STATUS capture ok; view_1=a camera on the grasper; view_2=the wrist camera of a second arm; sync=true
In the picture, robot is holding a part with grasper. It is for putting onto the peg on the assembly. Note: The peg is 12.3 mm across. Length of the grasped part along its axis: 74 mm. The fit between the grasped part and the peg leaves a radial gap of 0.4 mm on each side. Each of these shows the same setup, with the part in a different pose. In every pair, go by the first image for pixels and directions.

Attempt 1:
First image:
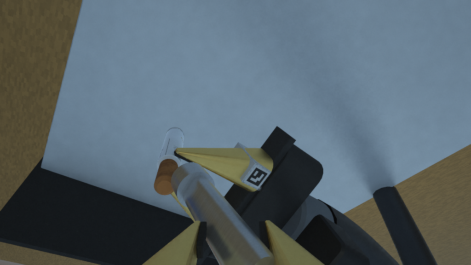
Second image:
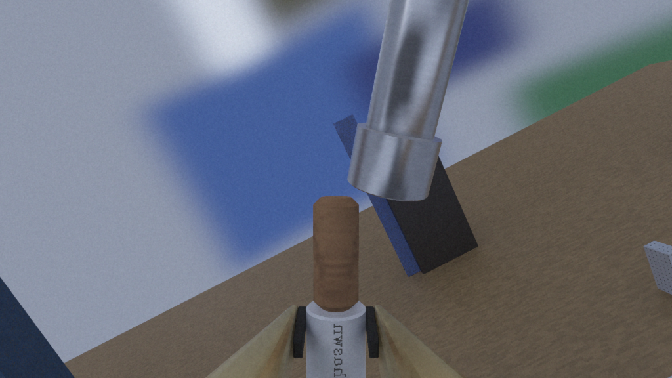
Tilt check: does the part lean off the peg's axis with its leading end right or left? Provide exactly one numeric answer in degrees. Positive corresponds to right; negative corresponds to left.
-17

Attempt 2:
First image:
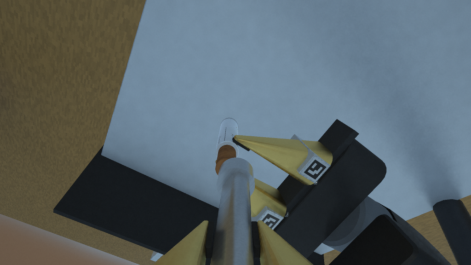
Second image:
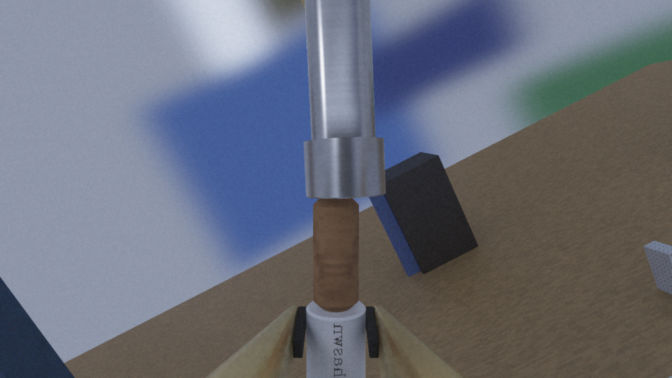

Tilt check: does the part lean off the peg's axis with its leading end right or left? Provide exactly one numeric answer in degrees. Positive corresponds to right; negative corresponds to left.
2

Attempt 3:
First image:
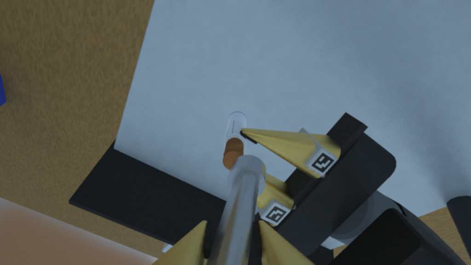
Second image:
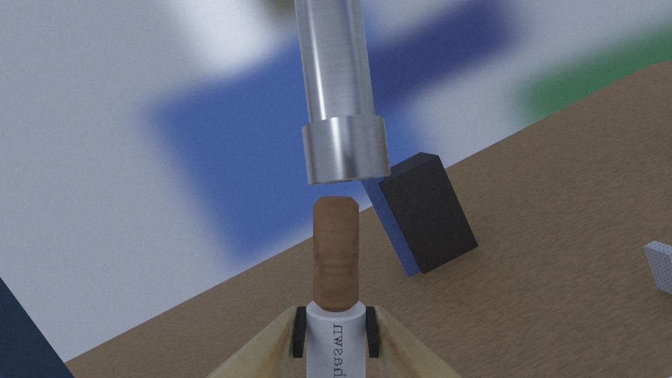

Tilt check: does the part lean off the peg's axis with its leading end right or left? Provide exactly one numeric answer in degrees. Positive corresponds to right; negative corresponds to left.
7

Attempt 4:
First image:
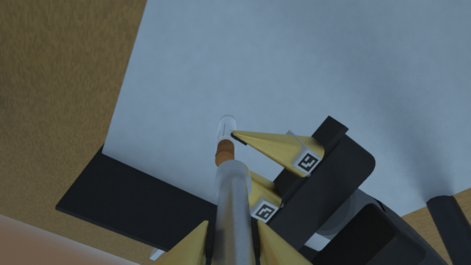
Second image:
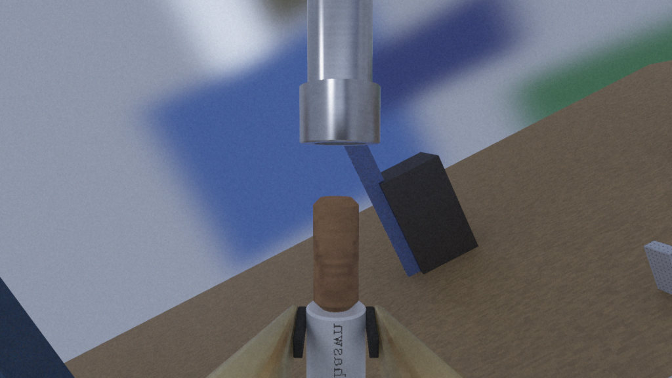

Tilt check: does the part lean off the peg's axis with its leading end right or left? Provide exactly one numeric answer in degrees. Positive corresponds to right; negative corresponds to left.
0
